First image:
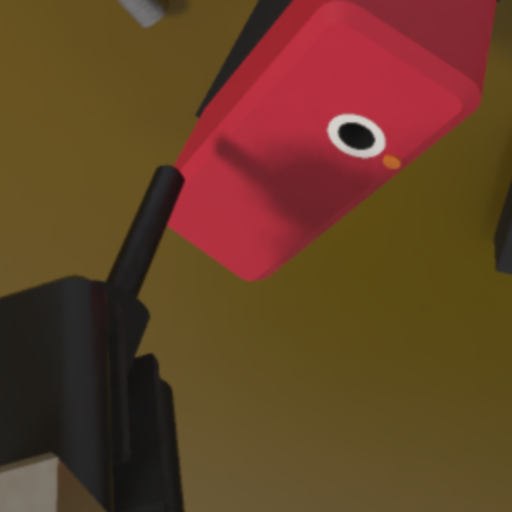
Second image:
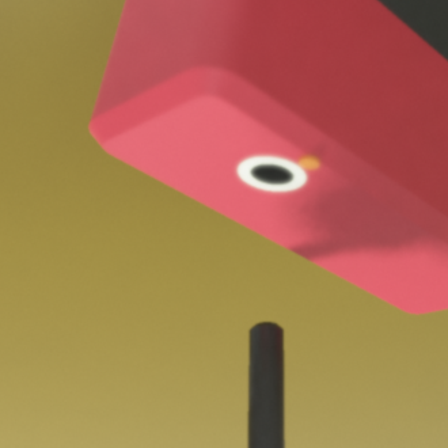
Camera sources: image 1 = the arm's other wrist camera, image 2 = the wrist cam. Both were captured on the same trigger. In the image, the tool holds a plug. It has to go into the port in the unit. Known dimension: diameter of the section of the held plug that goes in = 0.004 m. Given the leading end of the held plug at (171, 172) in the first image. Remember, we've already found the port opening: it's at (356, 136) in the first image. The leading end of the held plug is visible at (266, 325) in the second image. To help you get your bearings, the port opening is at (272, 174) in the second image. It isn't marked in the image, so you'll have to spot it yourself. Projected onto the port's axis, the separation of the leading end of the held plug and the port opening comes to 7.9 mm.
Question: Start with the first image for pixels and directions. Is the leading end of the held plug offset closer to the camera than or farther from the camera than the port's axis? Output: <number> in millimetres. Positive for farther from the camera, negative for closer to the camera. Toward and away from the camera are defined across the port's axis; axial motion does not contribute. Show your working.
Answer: The first image: tip at (171, 172), port at (356, 136)
The second image: tip at (266, 325), port at (272, 174)
Let g be the gap along the axis, d the offset away from the first image's camera, and s the offset to the right in the first image
s ≈ -18.5 mm
In the first image it looks 12.4 mm out along the axis: 0.72 g + 0.69 d + 0.09 s = 12.4
In the second image it looks 1.9 mm across the axis (right is positive): 0.88 d + 0.47 s = 1.9
Solving: g = 8.0 mm, d = 12.0 mm
Answer: +12.0
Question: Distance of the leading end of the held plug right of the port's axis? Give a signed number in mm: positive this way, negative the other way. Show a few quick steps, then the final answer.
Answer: Tip at (171, 172), port at (356, 136)
Gap along the axis ≈ 7.9 mm
Pushed straight in, it lands at (194, 129)
Its miss has a component of 150.1 px left
Scale that way ≈ 8.11 px/mm
Offset = 150.1 / 8.11 = 18.5 mm
Answer: -18.5
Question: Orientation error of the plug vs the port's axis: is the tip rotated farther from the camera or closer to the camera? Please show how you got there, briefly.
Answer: Tip at (171, 172)
10 mm back along its center line: (142, 240)
If it were straight, that would be at (138, 232)
The difference has a component of 5.2 px farther from the camera
At about 4.77 px/mm, that's 5.2 / 4.77 = 1.1 mm
Its tail end leans asin(1.1 / 10) = 6° that way, so its tip points closer to the camera
Answer: Closer
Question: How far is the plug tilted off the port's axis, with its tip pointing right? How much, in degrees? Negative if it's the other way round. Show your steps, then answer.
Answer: Tip at (171, 172)
10 mm back along its center line: (142, 240)
If it were straight, that would be at (138, 232)
The difference has a component of 5.8 px right
At about 8.53 px/mm, that's 5.8 / 8.53 = 0.7 mm
Its tail end leans asin(0.7 / 10) = 4° that way, so its tip points left
Answer: -4
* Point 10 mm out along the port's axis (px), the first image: (336, 198)
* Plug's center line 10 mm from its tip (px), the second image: (266, 414)
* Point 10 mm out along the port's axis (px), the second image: (258, 268)
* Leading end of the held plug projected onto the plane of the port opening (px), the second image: (275, 262)
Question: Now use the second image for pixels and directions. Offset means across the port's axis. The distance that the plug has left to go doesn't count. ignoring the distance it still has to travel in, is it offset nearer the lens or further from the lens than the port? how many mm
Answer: further from the lens, 22.0 mm
